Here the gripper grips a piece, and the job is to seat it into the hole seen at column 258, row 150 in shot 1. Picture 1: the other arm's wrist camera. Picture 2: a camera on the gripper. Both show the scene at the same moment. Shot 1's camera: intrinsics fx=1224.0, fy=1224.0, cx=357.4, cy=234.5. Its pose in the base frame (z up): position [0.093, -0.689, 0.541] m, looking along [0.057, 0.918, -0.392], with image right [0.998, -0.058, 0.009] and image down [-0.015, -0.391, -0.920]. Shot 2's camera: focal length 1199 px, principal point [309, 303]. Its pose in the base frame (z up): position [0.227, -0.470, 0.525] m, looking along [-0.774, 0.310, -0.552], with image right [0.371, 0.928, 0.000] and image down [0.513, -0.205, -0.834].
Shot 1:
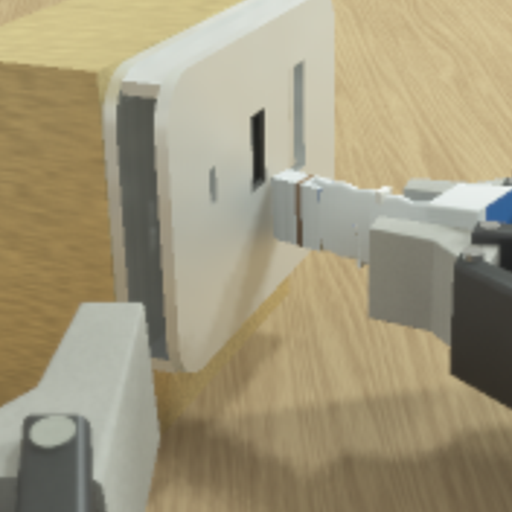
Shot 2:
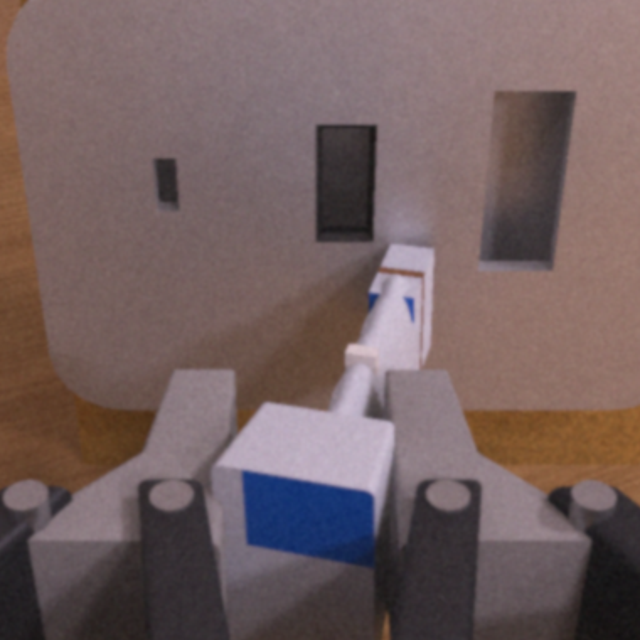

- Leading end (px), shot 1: [279, 204]
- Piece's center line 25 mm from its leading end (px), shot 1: [360, 224]
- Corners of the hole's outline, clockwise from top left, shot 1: [251, 120], [262, 112], [264, 179], [253, 188]
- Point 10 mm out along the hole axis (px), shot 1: [296, 154]
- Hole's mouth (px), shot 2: [345, 185]
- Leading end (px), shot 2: [412, 292]
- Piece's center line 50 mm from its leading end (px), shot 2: [324, 510]
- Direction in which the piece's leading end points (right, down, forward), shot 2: [0.28, -0.52, 0.81]
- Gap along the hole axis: 1 mm
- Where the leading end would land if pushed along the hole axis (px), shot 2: [411, 288]
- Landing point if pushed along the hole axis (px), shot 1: [275, 203]
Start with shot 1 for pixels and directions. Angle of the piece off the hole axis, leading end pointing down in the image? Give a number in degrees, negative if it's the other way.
-5
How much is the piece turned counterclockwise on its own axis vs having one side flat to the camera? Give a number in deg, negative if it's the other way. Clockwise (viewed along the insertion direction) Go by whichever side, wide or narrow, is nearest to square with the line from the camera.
28
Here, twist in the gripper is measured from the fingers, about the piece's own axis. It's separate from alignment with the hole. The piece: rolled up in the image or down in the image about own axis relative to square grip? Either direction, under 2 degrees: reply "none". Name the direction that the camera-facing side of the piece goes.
none
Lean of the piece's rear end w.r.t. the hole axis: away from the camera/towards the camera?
Towards
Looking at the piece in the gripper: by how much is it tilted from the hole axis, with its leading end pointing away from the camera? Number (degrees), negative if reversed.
15
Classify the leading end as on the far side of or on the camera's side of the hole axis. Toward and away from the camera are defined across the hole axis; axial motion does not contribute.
Far side
